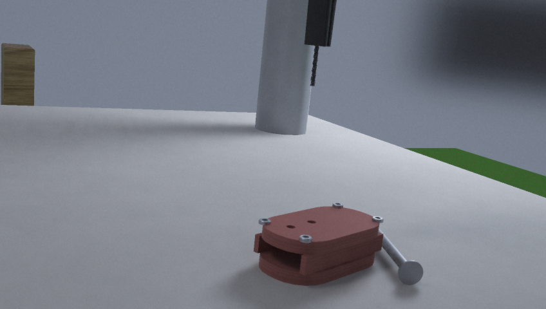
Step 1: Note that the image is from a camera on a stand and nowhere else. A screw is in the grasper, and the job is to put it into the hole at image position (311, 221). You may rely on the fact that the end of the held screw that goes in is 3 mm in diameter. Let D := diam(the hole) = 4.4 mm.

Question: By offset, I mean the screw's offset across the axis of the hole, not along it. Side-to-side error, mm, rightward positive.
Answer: -7.6 mm
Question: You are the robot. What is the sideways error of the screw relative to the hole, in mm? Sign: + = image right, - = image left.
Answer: -7.6 mm
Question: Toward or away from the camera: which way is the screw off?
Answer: Away from the camera
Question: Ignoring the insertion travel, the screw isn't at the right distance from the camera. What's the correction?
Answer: Bring it closer to the camera.
